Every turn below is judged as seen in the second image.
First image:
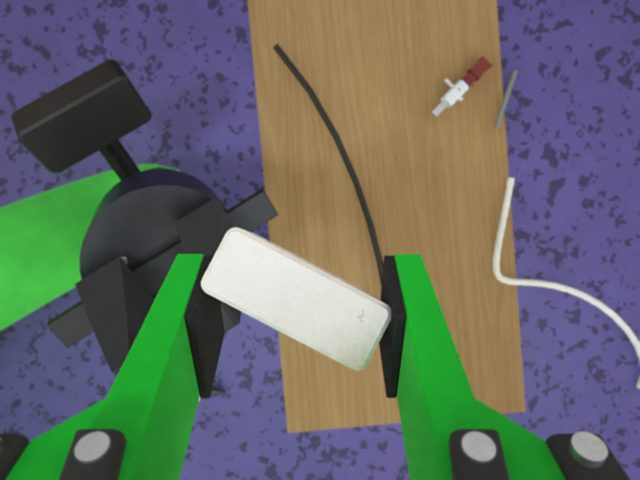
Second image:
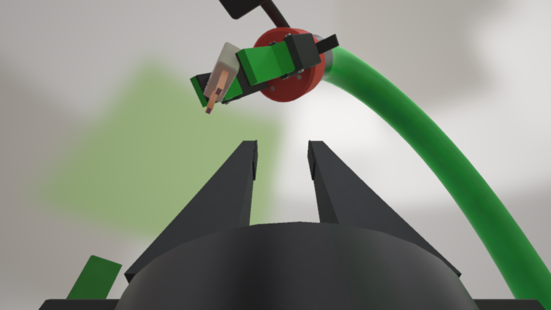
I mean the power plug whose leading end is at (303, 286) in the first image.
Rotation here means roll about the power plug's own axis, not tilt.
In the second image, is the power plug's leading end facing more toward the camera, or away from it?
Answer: toward
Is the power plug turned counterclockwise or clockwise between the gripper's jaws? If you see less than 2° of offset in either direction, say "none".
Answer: counterclockwise
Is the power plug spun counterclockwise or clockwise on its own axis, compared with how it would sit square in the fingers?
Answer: counterclockwise
